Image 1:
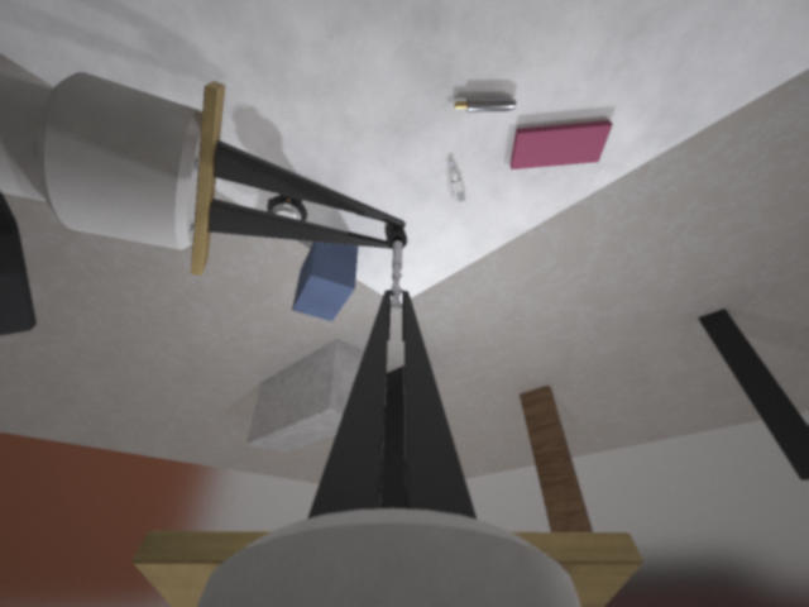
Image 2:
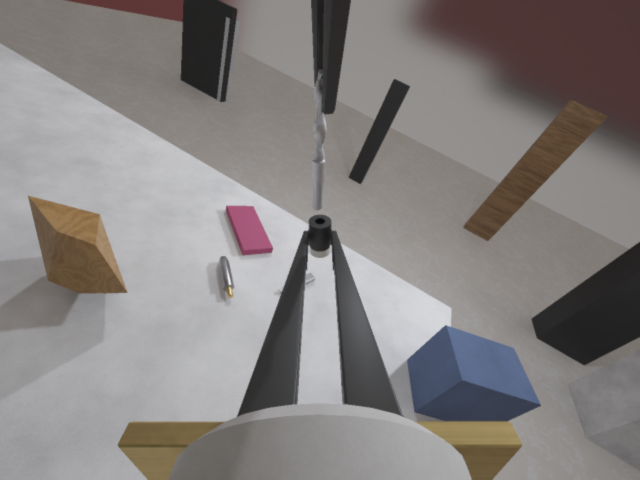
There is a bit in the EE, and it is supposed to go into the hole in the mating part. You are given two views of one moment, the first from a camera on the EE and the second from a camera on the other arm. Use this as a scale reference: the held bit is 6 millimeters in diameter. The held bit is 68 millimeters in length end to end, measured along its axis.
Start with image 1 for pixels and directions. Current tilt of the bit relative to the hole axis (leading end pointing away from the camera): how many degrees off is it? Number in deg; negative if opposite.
2

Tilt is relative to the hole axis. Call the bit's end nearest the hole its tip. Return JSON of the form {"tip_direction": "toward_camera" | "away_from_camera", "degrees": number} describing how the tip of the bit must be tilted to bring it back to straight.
{"tip_direction": "toward_camera", "degrees": 2}

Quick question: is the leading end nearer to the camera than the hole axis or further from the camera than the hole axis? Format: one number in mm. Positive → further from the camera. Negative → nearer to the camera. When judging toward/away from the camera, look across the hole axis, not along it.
-2

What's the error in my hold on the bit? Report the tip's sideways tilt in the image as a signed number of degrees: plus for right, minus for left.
7°

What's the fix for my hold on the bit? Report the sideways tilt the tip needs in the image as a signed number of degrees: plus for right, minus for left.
-7°

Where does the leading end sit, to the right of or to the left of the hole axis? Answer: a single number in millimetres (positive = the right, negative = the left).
-1

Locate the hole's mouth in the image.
(397, 241)

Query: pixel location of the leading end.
(397, 245)

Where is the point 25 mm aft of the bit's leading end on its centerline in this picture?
(397, 263)

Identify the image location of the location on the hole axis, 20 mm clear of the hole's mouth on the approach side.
(401, 254)

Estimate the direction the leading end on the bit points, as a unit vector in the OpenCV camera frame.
[-0.01, -0.55, 0.84]

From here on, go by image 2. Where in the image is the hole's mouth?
(320, 221)

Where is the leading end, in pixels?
(317, 207)

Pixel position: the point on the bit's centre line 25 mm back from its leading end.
(318, 169)

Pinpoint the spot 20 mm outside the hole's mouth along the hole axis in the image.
(320, 191)

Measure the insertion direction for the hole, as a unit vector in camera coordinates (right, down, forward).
[0.00, 0.76, 0.65]

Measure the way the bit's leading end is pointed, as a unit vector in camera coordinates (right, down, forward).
[-0.03, 0.67, 0.74]

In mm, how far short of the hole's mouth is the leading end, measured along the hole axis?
11 mm

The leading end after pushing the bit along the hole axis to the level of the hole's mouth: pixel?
(317, 223)

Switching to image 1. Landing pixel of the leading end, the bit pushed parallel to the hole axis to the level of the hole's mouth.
(395, 237)

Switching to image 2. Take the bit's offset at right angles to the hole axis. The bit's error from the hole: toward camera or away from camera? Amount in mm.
Toward camera, 2 mm.

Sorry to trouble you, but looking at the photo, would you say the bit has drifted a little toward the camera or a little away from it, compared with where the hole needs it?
toward
